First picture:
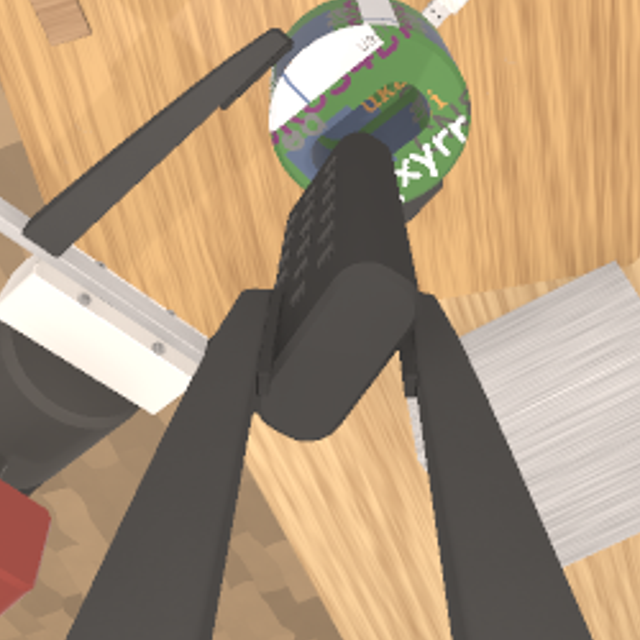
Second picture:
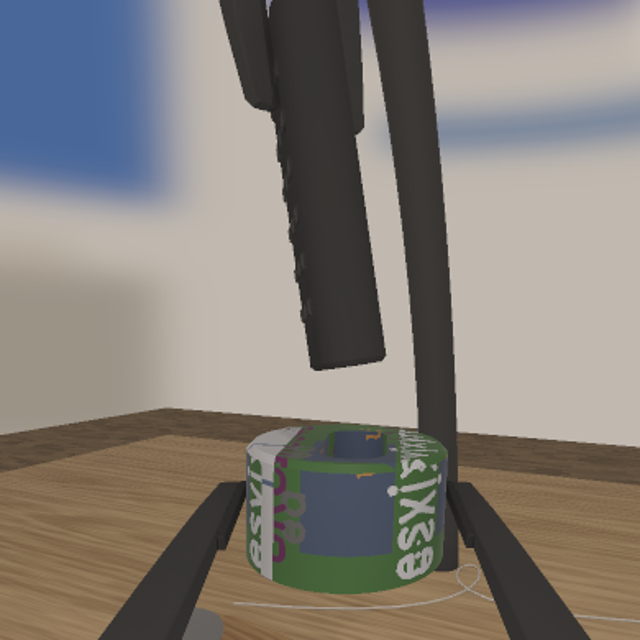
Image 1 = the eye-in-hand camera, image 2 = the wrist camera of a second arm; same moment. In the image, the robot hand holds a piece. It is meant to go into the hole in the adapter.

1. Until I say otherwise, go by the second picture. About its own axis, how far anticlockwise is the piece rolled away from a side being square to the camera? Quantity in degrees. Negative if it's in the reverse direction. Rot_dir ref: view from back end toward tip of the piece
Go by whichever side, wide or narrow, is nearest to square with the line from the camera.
11
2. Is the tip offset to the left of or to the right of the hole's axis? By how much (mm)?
Left, 3.5 mm
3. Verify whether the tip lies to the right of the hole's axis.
No
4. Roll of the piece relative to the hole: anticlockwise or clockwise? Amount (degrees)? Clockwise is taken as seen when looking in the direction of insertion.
Anticlockwise, 16°
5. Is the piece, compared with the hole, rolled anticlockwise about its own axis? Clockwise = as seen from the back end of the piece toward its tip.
Yes
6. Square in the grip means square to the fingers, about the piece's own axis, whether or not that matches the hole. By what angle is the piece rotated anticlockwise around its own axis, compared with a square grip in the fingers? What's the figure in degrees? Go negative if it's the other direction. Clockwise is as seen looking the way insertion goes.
-32
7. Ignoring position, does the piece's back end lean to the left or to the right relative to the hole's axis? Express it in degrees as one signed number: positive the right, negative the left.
-10
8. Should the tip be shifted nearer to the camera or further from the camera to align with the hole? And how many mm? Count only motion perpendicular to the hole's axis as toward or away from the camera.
Further, 12.3 mm
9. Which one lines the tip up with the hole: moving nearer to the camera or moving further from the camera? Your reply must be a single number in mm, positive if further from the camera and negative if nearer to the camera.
12.3
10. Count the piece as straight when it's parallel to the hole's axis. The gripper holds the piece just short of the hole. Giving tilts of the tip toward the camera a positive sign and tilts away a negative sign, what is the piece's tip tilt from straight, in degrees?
+4°
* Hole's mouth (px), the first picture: (370, 134)
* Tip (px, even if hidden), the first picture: (339, 191)
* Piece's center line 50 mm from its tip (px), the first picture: (338, 261)
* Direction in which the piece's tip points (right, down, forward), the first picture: [-0.06, -0.28, 0.96]
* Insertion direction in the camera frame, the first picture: [-0.12, -0.44, 0.89]
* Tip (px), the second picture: (346, 366)
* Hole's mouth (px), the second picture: (355, 442)
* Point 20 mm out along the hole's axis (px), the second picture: (357, 379)
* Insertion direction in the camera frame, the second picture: [-0.04, 0.99, 0.12]
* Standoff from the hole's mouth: 24.9 mm
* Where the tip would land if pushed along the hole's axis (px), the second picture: (343, 451)
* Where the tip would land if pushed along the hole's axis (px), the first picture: (335, 153)
